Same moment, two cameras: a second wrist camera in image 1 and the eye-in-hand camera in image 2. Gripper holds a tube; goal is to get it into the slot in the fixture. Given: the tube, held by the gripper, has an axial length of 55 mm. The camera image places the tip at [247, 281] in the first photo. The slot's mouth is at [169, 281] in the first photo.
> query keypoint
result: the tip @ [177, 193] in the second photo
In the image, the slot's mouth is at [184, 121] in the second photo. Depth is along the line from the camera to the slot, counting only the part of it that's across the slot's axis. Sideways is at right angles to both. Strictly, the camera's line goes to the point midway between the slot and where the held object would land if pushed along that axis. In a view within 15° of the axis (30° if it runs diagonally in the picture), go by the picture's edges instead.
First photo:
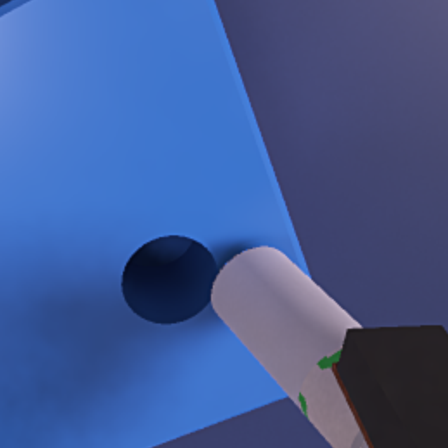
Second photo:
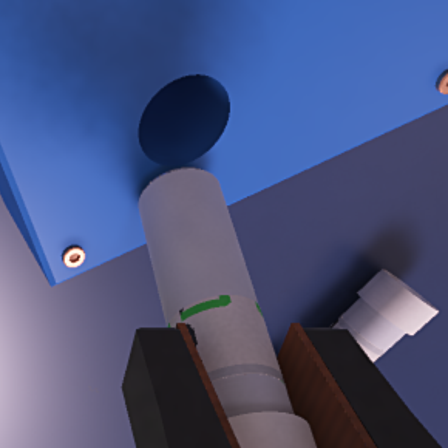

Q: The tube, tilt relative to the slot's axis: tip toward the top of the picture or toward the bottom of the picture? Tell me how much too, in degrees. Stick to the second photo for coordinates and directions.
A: 19° up
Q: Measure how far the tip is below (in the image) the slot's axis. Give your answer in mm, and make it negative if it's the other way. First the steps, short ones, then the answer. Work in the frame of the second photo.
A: Tip at [177, 193], slot at [184, 121]
Gap along the axis ≈ 2.2 mm
Pushed straight in, it lands at [172, 188]
Its miss has a component of 56.0 px toward the bottom of the picture
Scale that way ≈ 6.49 px/mm
Offset = 56.0 / 6.49 = 8.6 mm
=> 8.6
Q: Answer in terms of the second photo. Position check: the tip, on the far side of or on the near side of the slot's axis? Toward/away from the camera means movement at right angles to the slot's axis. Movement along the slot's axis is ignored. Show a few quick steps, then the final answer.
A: The second photo: tip at [177, 193], slot at [184, 121]
The first photo: tip at [247, 281], slot at [169, 281]
Let g be the gap along the axis, d the offset away from the second photo's camera, and s the offset downward in the second photo
s ≈ 8.6 mm
In the second photo it looks 7.5 mm out along the axis: 0.57 g + 0.82 d - 0.04 s = 7.5
In the first photo it looks 3.8 mm out along the axis: 0.42 g - 0.47 d + 0.78 s = 3.8
Solving: g = 2.1 mm, d = 8.1 mm
=> Far side
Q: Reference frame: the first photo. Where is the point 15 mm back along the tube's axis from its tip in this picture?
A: [297, 333]
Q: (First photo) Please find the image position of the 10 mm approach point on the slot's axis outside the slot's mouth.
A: [177, 307]
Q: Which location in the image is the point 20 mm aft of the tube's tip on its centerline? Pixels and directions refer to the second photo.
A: [203, 286]
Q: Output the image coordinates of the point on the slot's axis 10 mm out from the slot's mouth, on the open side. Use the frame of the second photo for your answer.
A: [212, 146]
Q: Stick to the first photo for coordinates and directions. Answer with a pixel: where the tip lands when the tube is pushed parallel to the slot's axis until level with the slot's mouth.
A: [244, 276]
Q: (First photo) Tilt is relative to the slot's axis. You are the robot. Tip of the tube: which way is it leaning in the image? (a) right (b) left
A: b
